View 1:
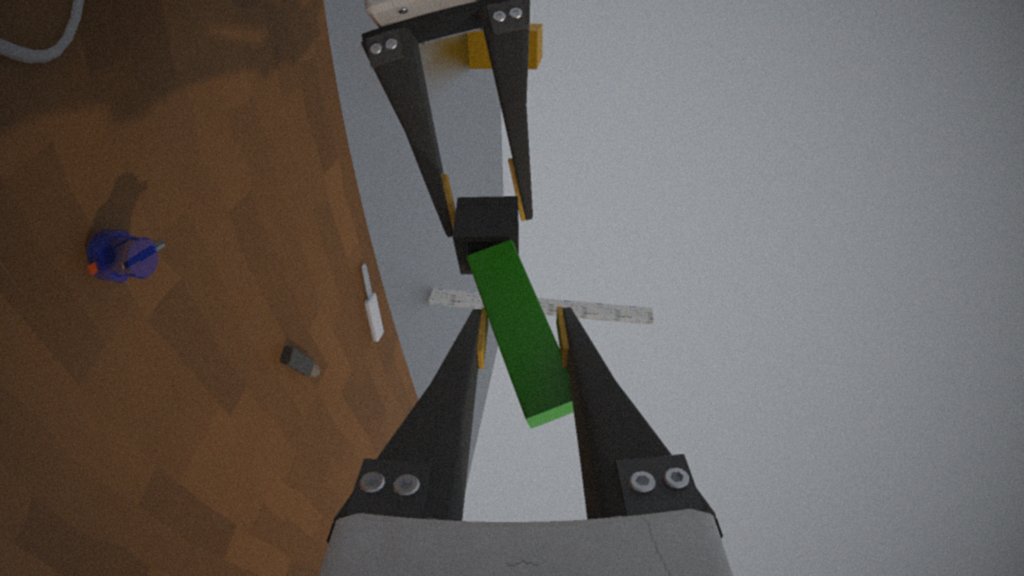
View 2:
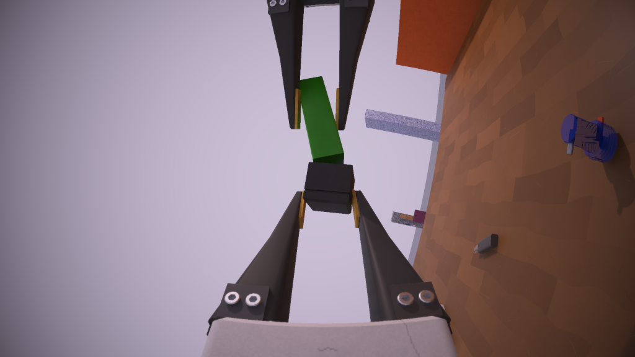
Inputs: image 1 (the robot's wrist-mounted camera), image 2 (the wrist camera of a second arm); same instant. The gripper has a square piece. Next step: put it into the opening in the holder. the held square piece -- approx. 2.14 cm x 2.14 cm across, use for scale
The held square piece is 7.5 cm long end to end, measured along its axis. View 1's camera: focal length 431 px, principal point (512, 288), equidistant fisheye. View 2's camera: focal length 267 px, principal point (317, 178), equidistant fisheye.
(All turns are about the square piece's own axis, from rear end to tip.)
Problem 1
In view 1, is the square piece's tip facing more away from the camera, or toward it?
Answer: away

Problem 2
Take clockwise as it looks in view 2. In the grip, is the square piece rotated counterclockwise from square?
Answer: no

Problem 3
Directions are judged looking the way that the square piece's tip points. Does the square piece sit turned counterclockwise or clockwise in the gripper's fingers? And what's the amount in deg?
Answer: counterclockwise, 6 deg

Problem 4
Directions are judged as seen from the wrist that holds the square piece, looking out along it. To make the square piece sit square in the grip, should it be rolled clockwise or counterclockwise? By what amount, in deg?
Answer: clockwise, 6 deg

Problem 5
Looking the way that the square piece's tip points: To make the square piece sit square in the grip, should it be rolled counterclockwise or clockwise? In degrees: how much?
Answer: clockwise, 6 deg
